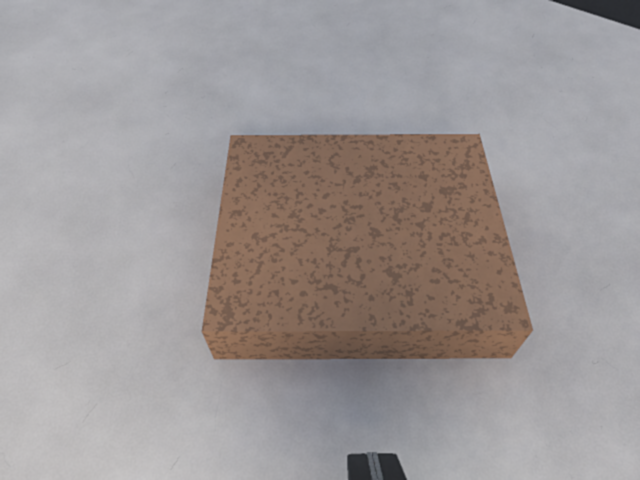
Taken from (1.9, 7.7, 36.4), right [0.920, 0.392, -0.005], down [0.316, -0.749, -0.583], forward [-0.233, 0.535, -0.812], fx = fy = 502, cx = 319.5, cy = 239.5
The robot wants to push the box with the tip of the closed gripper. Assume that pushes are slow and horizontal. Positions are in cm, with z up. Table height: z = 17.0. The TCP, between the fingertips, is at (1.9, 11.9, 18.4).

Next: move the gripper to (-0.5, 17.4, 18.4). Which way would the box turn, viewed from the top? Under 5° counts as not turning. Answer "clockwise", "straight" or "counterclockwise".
straight

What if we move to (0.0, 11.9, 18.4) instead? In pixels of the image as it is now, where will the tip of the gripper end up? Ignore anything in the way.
(321, 437)

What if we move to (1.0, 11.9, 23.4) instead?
(355, 402)

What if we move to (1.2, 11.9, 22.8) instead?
(359, 412)
